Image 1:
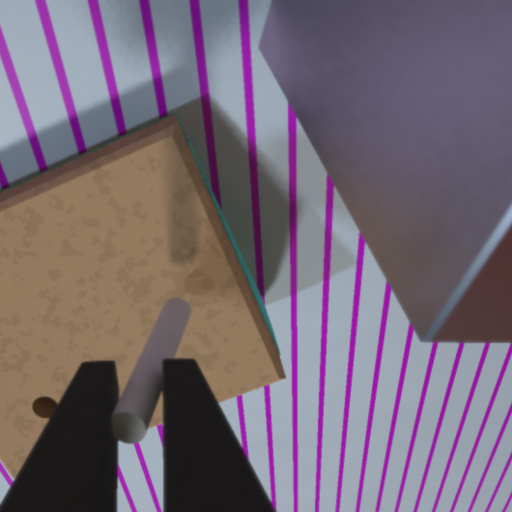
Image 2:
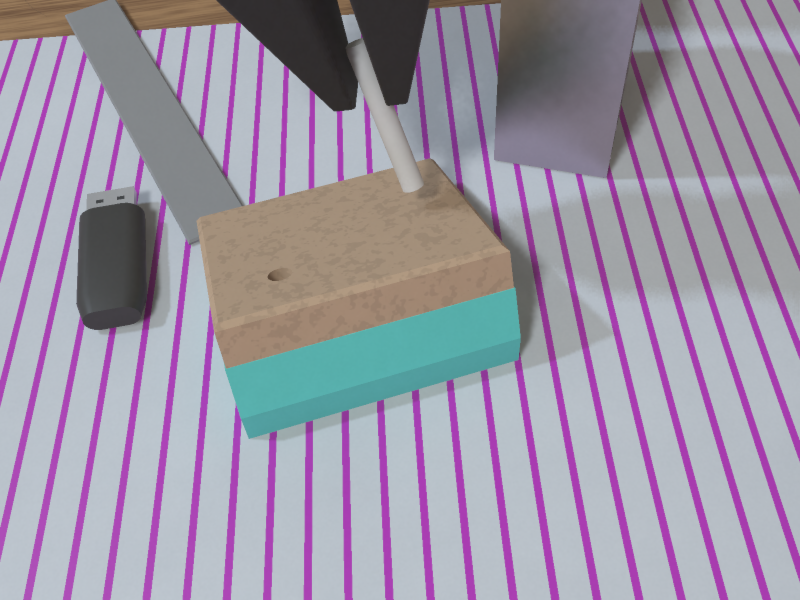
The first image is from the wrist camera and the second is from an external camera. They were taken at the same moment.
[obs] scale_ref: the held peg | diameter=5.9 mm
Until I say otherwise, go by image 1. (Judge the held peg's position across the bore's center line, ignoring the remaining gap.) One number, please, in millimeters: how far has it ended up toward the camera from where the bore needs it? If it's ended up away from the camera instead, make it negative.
+33.4 mm
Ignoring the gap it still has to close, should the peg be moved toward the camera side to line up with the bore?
No
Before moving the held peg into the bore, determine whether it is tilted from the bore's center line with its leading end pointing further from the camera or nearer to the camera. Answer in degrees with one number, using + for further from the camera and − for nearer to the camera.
-2
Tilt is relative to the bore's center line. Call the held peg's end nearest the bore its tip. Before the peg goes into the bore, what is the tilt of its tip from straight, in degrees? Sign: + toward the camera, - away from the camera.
+2°
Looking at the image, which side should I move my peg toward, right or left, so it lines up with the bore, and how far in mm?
Left, 25.1 mm
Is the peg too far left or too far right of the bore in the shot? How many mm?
Right, 25.1 mm
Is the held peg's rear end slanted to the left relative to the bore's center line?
yes
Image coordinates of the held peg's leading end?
[177, 310]
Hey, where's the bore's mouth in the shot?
[45, 407]
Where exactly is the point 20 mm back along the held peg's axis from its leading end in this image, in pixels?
[155, 361]
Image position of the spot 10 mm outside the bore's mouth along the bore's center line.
[37, 434]
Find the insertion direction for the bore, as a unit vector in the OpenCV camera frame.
[0.00, -0.41, 0.91]
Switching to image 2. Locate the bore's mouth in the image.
[279, 274]
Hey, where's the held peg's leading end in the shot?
[413, 186]
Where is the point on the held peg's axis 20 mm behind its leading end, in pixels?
[385, 117]
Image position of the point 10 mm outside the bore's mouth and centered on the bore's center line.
[270, 238]
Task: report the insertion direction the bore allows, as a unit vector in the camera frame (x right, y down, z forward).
[0.16, 0.84, 0.53]
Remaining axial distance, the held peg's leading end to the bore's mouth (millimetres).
7.1 mm
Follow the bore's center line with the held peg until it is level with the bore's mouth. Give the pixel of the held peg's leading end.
[417, 211]
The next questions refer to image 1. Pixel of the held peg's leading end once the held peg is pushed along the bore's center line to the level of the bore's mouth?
[176, 295]
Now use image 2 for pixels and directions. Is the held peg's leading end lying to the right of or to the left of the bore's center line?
right
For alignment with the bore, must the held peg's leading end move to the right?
no
